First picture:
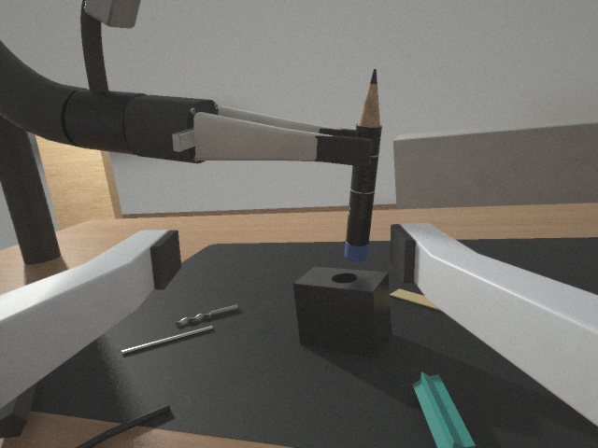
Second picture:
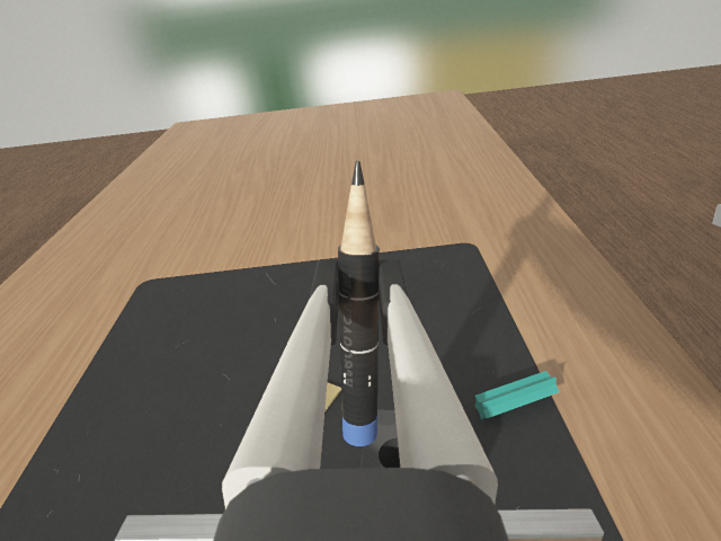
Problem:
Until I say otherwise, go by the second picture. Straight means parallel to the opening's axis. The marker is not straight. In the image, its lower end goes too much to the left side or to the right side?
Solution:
left

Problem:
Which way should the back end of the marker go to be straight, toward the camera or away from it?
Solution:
Toward the camera, by 10.1°.

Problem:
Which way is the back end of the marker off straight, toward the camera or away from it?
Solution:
Away from the camera, by 10.1°.

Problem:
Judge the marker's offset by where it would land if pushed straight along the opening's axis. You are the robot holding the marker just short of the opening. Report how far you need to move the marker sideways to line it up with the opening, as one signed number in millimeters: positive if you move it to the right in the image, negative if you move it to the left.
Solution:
+17.2 mm

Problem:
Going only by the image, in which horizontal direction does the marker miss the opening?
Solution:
Leftward

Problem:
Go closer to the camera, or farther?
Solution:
Closer.
